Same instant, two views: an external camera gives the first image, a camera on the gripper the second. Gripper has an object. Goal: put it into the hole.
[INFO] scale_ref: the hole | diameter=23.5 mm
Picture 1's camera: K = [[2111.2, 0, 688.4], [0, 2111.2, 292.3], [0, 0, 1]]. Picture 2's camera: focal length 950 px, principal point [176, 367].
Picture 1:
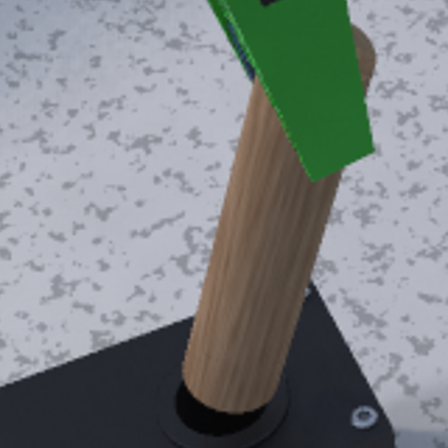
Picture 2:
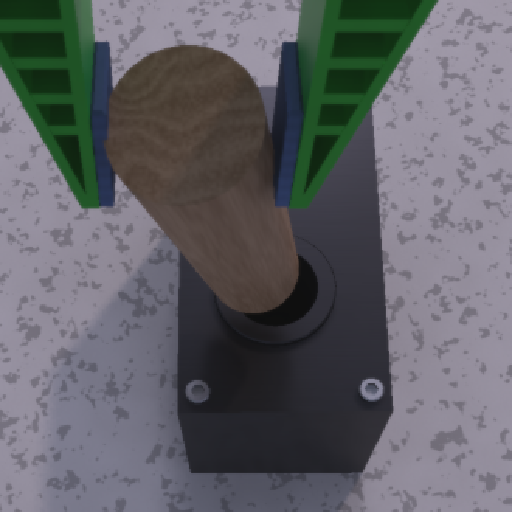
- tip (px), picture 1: [230, 374]
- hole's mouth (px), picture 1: [222, 398]
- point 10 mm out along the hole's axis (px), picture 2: [275, 270]
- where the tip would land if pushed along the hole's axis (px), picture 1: [238, 412]
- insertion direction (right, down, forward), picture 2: [0.07, 0.34, 0.94]
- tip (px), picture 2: [253, 268]
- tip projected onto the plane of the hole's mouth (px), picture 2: [252, 294]
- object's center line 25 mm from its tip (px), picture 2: [244, 249]
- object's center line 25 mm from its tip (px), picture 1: [248, 311]
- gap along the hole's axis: 15.9 mm
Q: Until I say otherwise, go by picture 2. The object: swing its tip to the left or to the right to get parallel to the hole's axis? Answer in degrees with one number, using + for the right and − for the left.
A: -5
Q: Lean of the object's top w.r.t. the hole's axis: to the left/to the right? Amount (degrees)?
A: 5° left
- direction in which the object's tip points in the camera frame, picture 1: [-0.32, 0.62, 0.71]
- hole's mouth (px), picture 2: [274, 286]
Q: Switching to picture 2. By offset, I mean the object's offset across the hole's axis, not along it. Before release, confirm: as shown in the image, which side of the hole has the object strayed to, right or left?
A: Left
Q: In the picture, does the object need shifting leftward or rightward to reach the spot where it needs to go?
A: It needs shifting rightward.
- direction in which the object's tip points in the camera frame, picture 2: [0.17, 0.08, 0.98]
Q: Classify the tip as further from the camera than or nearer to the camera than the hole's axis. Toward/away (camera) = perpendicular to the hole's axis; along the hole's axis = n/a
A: nearer
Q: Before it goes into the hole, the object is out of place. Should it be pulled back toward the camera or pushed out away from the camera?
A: Pushed out
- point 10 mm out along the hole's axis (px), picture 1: [216, 374]
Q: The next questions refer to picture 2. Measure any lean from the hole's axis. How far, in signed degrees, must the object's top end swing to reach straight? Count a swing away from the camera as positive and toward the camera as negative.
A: +16°
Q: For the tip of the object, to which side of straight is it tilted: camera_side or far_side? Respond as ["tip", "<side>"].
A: ["tip", "far_side"]
